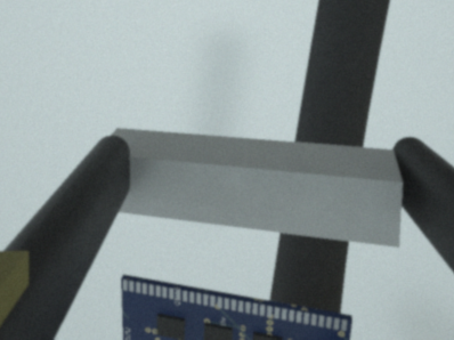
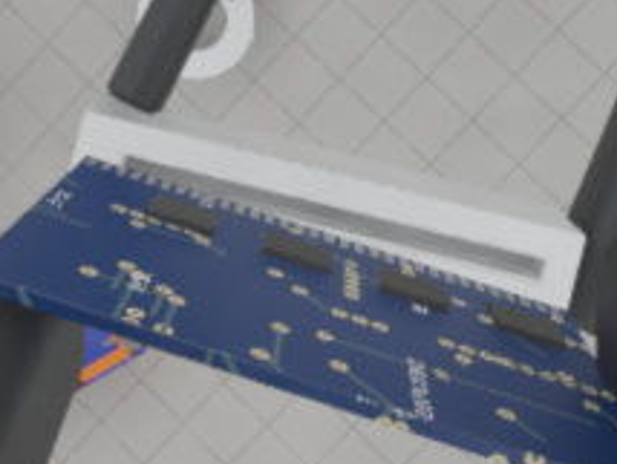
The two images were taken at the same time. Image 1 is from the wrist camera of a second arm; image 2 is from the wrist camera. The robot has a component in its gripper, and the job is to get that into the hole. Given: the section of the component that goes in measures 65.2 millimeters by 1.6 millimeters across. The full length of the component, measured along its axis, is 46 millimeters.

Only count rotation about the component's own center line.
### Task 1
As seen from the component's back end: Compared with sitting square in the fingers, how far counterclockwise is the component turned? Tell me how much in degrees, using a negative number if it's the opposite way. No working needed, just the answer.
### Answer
-17
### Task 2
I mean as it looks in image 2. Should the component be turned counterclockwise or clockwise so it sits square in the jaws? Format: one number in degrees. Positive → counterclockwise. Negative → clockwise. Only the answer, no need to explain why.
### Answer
17
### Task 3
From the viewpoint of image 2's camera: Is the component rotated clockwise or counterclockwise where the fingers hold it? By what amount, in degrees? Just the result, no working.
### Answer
17 deg clockwise
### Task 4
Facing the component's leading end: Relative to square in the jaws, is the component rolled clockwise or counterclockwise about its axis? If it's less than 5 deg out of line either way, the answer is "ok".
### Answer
counterclockwise
